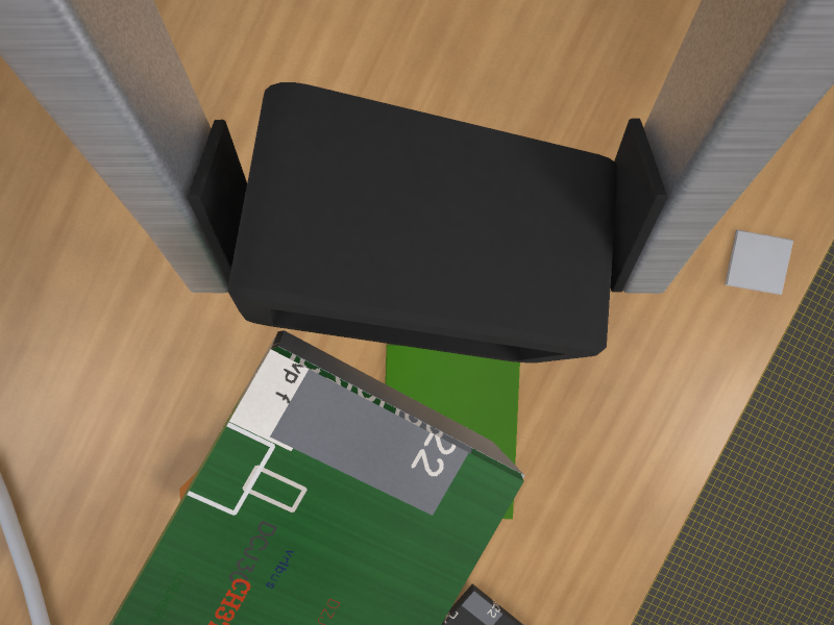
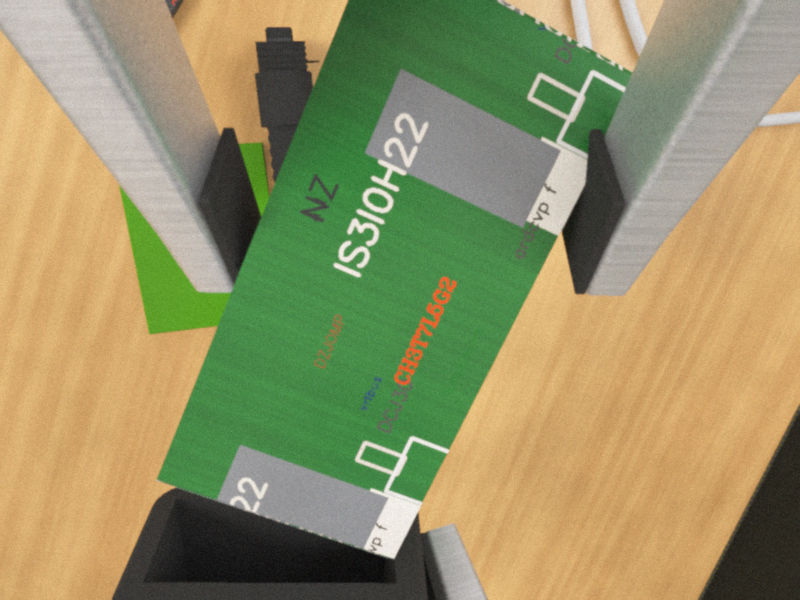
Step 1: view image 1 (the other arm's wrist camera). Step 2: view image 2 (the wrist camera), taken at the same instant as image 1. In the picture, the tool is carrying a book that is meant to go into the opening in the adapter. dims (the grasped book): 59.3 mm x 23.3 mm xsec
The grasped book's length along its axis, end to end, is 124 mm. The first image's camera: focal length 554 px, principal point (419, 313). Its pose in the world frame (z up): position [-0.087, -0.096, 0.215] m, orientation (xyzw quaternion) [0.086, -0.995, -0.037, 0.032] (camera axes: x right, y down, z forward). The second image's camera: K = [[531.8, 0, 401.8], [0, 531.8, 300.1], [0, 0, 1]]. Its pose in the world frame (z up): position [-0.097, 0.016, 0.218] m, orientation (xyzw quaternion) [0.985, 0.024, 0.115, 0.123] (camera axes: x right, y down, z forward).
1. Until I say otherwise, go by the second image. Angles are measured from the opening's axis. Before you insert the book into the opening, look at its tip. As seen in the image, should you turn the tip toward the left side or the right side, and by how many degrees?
The right side, 22.3 degrees
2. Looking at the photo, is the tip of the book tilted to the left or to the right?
To the left.
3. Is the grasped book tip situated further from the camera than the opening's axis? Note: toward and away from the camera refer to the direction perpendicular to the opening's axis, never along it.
yes
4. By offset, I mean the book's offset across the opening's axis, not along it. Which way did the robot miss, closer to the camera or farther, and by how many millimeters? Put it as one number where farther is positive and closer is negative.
+2.3 mm
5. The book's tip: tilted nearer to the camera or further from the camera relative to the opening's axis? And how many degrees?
nearer, 11.4°
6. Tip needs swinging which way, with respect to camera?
Away from the camera.
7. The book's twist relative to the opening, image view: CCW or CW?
CW
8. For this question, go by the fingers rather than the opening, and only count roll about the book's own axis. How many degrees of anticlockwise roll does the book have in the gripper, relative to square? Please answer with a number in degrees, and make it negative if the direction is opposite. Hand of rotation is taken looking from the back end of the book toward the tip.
6.4
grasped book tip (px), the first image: (398, 399)
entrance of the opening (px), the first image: (413, 338)
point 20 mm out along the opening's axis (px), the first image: (401, 430)
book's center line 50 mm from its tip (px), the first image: (285, 595)
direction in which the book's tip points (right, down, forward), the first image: [0.50, -0.87, 0.00]
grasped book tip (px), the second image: (284, 495)
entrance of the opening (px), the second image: (279, 538)
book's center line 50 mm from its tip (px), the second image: (362, 323)
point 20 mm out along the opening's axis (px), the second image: (278, 484)
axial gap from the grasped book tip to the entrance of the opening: 13.5 mm
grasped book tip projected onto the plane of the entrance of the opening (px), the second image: (285, 531)
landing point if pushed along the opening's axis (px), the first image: (406, 338)
